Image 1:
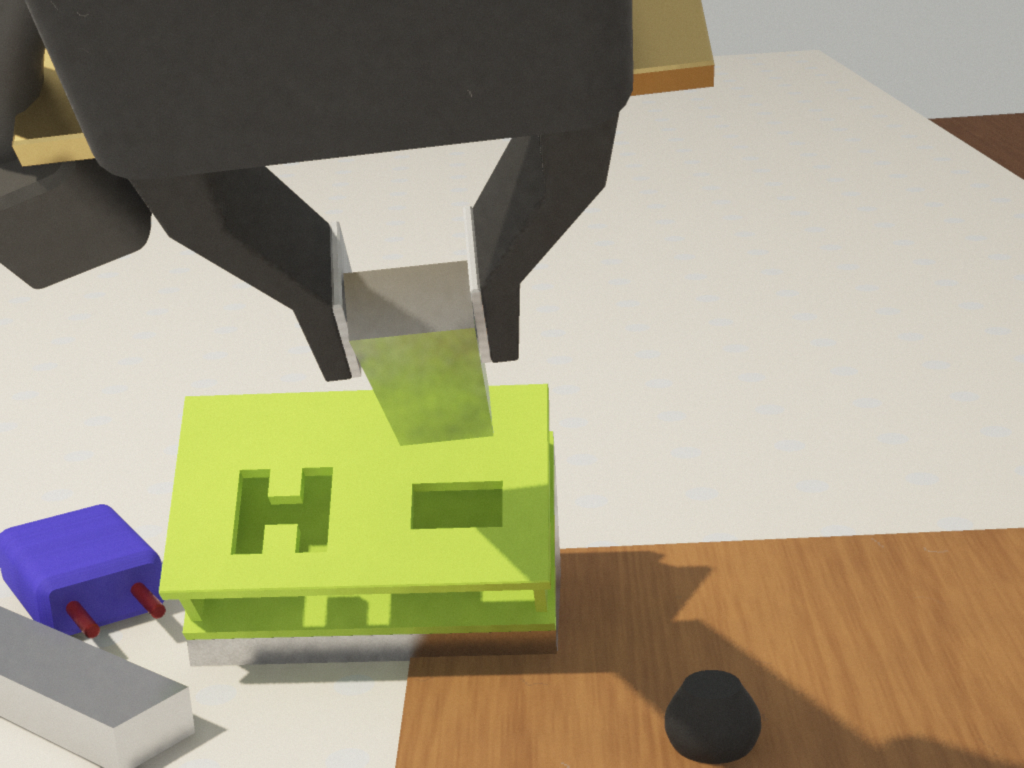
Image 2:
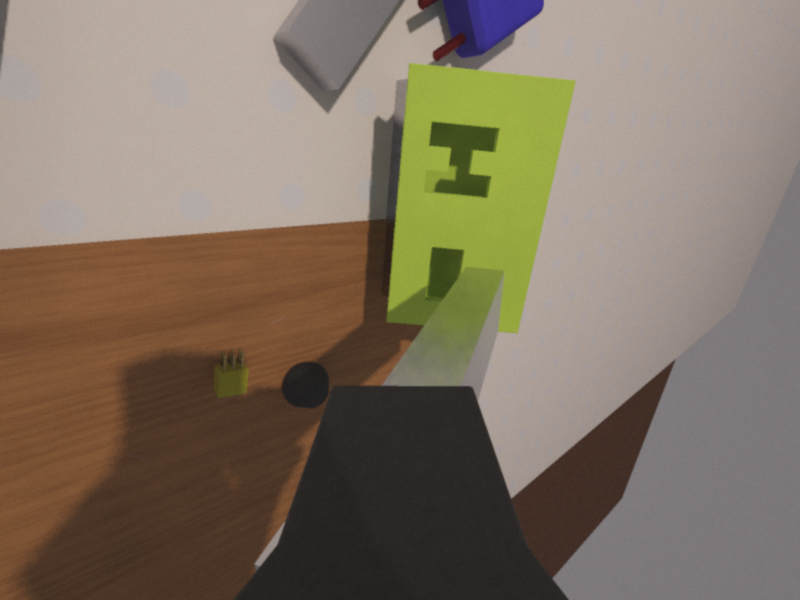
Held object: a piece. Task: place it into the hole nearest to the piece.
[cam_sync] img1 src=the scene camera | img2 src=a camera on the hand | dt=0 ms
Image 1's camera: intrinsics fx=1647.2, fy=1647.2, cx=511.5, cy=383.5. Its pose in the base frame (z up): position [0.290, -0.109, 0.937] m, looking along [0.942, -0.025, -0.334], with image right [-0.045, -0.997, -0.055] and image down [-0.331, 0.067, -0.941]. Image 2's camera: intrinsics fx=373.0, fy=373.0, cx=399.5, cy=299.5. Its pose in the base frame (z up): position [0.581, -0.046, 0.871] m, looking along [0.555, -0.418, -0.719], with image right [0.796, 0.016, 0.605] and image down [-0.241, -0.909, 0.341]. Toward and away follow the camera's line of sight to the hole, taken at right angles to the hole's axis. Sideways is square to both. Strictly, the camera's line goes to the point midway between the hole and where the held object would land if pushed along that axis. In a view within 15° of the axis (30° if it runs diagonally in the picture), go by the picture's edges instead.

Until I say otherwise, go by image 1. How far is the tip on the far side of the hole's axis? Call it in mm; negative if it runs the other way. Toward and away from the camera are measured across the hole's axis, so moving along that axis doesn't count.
11

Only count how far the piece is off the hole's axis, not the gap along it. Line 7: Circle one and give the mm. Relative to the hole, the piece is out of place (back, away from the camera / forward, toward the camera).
Back, away from the camera, 11 mm

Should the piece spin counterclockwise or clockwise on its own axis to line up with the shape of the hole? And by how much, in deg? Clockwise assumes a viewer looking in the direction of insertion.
clockwise, 5 deg

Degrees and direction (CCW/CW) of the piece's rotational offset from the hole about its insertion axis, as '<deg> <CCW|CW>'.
5 CCW

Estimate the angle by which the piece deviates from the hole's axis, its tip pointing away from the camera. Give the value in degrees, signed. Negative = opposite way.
20

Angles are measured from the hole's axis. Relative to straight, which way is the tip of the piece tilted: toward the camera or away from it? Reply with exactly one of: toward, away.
away

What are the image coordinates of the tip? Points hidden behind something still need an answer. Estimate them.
[444, 415]

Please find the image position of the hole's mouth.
[456, 504]

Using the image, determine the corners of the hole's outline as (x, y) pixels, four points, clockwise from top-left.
[412, 483], [502, 480], [502, 526], [410, 529]

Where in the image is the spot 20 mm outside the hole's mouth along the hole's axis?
[448, 467]

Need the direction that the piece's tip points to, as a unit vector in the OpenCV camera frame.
[0.02, 0.22, 0.98]

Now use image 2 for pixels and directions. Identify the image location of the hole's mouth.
[444, 275]

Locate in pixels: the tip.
[482, 299]

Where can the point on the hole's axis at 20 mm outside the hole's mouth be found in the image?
[449, 291]

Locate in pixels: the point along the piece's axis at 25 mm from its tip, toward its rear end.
[469, 329]

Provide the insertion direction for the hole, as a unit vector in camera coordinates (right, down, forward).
[0.01, -0.36, 0.93]

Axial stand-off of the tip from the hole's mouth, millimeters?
27 mm

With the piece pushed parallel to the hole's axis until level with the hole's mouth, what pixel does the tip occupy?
[469, 276]

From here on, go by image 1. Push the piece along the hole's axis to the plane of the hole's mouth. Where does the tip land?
[455, 468]
